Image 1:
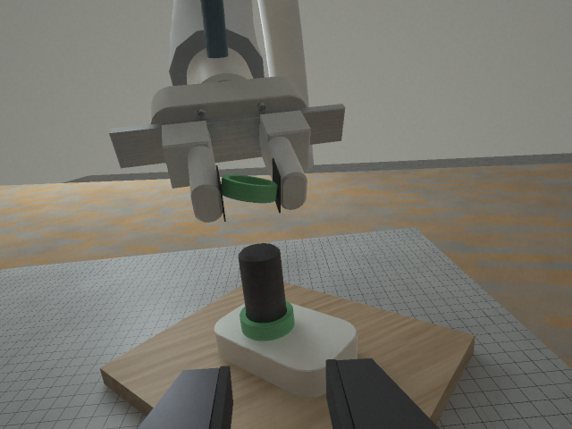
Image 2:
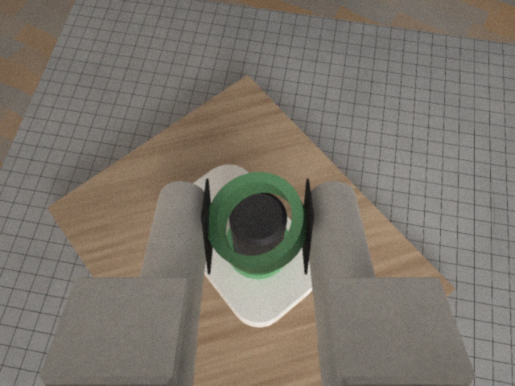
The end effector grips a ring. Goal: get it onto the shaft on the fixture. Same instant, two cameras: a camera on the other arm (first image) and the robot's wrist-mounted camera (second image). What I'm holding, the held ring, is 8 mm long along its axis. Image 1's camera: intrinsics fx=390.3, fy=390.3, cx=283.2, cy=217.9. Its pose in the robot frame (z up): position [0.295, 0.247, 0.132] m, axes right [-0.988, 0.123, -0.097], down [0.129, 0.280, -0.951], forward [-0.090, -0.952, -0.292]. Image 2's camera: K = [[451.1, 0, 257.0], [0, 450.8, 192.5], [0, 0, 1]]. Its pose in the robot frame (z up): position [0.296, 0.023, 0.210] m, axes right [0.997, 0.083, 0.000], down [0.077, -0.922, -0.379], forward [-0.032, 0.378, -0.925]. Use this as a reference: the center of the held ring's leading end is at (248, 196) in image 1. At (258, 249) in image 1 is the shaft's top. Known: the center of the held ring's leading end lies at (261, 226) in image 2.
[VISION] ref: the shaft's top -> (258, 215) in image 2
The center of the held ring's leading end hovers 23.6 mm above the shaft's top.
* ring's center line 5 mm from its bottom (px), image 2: (256, 221)
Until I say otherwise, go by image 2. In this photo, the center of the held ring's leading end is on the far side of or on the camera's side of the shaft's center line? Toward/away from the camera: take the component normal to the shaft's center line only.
camera's side
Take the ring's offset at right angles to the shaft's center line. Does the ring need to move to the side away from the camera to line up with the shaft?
Yes
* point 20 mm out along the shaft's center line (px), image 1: (253, 209)
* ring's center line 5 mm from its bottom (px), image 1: (249, 186)
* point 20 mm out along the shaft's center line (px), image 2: (258, 193)
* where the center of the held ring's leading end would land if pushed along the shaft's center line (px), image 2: (260, 248)
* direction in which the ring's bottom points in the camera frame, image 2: [0.26, 0.36, 0.90]
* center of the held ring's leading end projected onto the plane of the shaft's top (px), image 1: (253, 241)
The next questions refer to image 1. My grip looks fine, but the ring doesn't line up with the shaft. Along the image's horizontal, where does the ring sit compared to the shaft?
To the left of it.
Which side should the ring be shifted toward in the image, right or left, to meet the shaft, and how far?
Right, 1.9 mm
